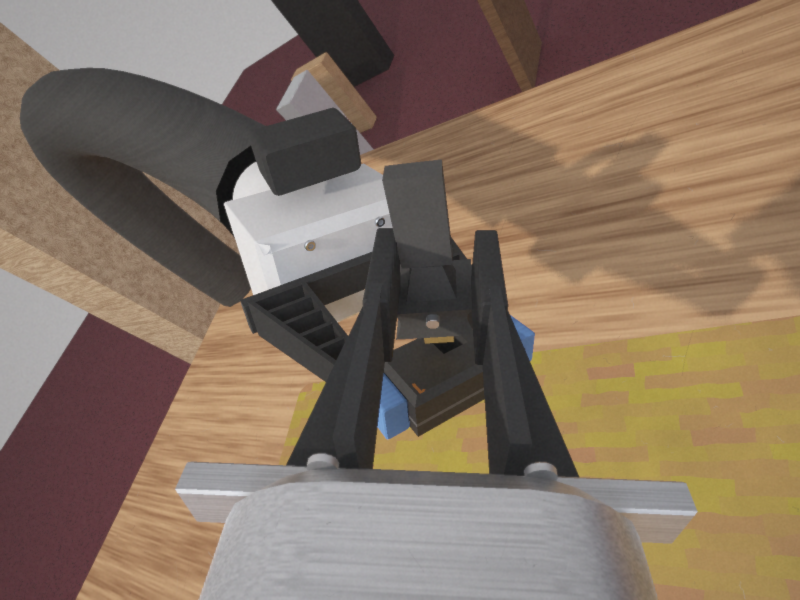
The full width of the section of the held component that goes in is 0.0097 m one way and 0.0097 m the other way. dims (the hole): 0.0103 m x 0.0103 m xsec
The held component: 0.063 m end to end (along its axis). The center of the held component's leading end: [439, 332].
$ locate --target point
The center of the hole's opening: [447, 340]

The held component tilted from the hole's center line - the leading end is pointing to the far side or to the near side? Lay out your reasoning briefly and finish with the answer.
If it were straight, the held component would be seen about 50° from end-on
It's seen about 41° from end-on
Its back end leans 50 - 41 = 9° to the near side, so its leading end points to the far side
So: far side
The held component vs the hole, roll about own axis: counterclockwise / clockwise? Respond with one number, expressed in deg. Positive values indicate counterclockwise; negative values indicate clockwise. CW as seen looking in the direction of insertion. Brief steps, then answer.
Across its leading end, its midline runs from [426, 333] to [452, 331]
Matched to the hole, that would run from [428, 338] to [450, 325]
So it's rolled about 36° clockwise
So: -36
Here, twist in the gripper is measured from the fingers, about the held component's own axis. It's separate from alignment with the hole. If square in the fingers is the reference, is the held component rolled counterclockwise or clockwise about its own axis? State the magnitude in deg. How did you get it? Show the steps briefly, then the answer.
Across its leading end, its midline runs from [426, 333] to [452, 331]
Square in the fingers, that would run from [426, 332] to [452, 331]
So it's rolled about 0°
So: 0 deg
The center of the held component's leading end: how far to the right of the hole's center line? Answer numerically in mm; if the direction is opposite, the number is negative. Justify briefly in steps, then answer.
Leading end at [439, 332], hole at [447, 340]
Gap along the axis ≈ 5.1 mm
Pushed straight in, it lands at [440, 343]
Its miss has a component of 7.3 px left
Scale that way ≈ 2.87 px/mm
Offset = 7.3 / 2.87 = 2.5 mm
So: -2.5
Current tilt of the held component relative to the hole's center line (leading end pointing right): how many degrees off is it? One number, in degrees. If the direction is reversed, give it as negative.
4
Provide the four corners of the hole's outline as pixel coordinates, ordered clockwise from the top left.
[426, 338], [450, 327], [468, 342], [443, 354]
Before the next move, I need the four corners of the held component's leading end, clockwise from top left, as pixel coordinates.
[426, 322], [452, 321], [453, 341], [425, 343]
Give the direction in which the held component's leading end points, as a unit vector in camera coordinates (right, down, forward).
[0.15, 0.69, 0.71]
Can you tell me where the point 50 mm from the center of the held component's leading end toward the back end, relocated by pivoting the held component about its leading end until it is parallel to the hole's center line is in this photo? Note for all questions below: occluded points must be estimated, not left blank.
[432, 194]
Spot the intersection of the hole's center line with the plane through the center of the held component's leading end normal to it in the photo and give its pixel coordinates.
[446, 328]
